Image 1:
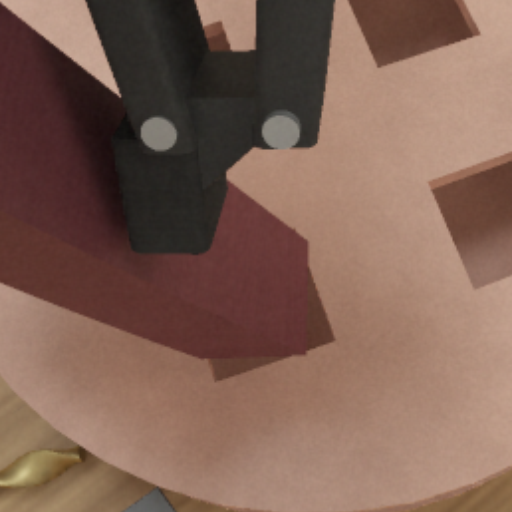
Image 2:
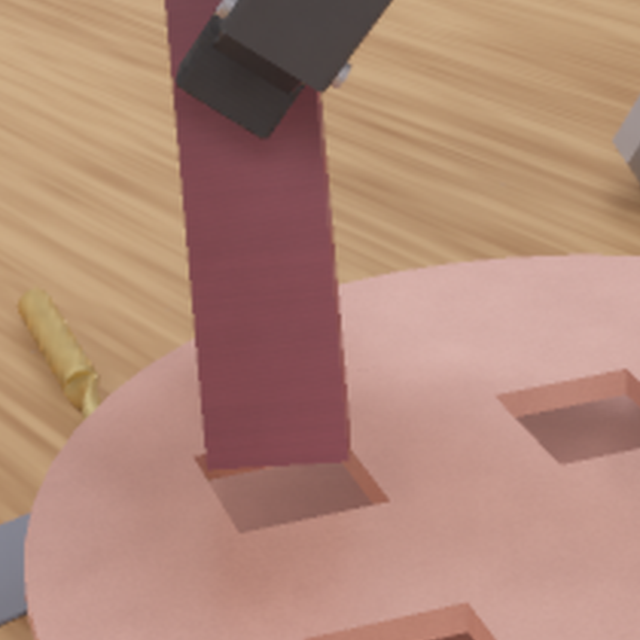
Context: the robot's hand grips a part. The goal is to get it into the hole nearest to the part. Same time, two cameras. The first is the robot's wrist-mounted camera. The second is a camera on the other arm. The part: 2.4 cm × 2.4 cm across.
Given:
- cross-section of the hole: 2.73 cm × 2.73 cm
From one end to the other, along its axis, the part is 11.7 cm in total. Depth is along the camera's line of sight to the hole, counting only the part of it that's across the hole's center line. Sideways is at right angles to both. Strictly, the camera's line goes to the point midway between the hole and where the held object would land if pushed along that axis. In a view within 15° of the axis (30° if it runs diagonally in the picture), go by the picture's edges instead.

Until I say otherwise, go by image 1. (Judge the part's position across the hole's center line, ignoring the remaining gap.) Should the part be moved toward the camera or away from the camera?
away from the camera

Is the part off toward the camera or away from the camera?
toward the camera

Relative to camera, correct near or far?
Far

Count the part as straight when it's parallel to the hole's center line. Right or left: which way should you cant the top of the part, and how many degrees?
Right, 17 degrees

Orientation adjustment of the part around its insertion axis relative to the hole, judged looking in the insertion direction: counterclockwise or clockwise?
counterclockwise

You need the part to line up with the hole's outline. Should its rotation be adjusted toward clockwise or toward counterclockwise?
It should be adjusted toward counterclockwise.

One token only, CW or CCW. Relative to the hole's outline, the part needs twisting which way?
CCW
